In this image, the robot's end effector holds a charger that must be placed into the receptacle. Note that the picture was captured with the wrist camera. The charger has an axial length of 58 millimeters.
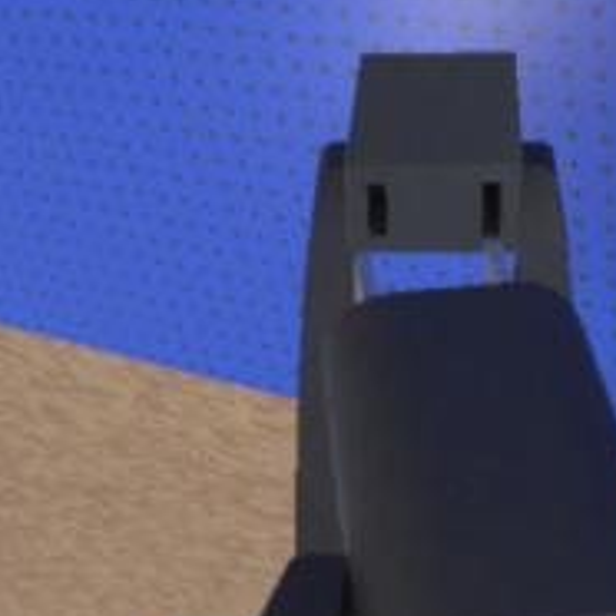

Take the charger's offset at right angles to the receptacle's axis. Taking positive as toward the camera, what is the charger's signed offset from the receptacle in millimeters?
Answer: +5 mm

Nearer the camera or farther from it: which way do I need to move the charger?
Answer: Farther from it.

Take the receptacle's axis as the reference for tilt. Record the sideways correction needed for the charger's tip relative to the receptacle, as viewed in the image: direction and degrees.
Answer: Right, 8.5°
